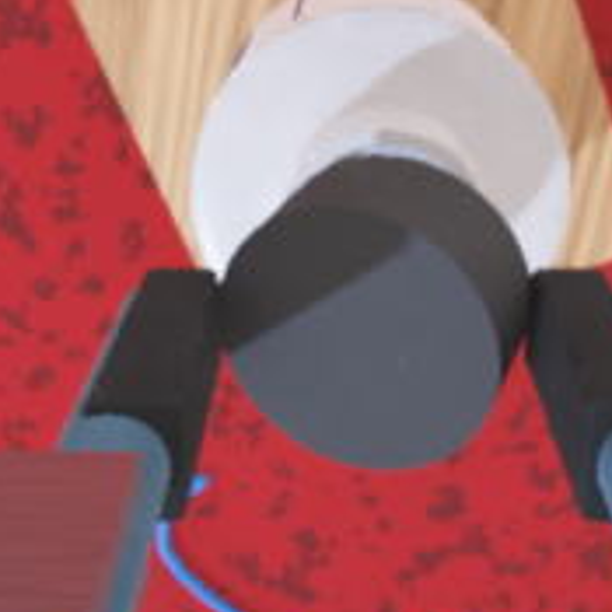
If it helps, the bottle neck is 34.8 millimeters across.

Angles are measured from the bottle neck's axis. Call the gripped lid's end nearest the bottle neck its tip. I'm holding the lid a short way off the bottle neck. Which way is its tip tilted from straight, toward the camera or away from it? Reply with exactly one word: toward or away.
toward

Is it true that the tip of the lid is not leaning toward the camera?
No

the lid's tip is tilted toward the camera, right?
yes

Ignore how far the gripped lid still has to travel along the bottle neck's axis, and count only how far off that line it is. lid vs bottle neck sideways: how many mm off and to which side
1 mm, right

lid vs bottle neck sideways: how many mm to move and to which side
1 mm, left

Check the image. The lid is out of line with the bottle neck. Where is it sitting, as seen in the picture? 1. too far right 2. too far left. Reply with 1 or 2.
1

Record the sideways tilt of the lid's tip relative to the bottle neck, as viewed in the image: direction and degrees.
Right, 22°

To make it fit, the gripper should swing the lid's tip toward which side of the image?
Left
